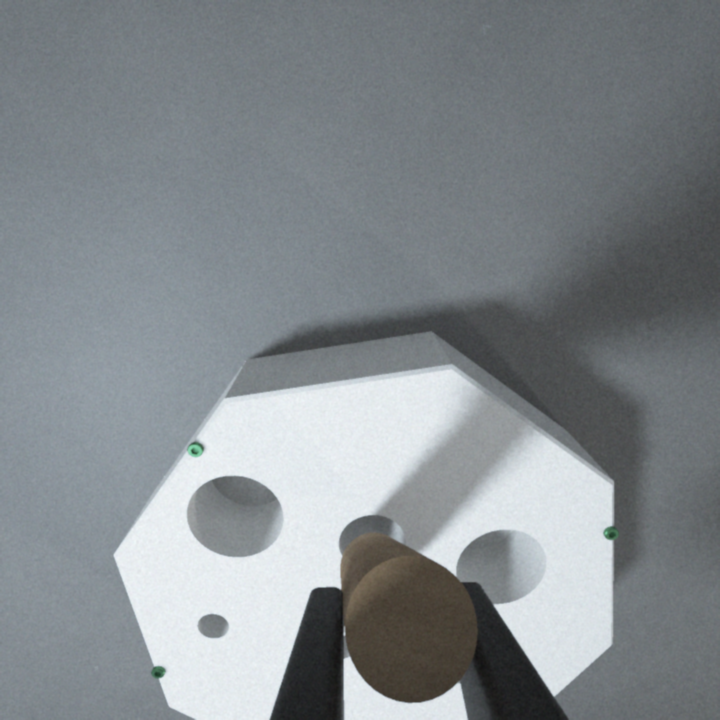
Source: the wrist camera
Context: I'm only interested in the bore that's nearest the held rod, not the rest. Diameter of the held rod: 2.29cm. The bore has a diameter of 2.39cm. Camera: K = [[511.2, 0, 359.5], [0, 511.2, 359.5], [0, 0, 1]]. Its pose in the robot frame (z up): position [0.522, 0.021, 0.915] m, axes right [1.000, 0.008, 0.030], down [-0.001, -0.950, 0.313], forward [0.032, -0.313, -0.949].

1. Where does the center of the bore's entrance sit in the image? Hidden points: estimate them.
[372, 543]
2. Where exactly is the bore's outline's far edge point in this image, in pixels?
[374, 570]
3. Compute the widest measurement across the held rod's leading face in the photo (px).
74
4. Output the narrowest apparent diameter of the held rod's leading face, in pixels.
68
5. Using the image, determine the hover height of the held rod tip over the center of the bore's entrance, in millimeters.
12.7
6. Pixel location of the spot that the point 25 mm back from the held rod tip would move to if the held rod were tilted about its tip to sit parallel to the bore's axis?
[378, 629]
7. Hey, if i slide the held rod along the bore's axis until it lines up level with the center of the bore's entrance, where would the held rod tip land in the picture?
[372, 543]
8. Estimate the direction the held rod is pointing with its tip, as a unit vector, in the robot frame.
[-0.02, -0.56, -0.83]
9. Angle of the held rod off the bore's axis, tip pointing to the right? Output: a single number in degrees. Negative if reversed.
-4
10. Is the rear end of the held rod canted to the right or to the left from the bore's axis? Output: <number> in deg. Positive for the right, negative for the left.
4
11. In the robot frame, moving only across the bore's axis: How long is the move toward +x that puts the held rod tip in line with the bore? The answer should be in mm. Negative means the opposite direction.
0.0
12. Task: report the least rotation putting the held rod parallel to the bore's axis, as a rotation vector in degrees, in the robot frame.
[34, -1, 0]
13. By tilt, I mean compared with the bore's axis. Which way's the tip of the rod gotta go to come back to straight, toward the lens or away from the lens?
Toward
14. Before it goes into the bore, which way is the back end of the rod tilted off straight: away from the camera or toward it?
The back end is tilted 34° toward the camera.
